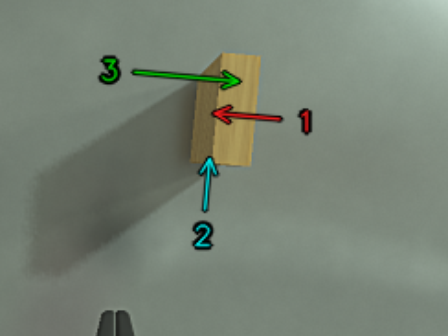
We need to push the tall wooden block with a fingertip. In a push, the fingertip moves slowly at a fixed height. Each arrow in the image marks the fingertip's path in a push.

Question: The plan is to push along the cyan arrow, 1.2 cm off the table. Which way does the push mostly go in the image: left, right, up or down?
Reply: up

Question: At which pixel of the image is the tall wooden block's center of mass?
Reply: (221, 116)

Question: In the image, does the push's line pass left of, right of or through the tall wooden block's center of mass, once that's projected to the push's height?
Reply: Through it

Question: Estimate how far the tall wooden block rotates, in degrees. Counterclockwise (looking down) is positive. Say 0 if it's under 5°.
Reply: 0
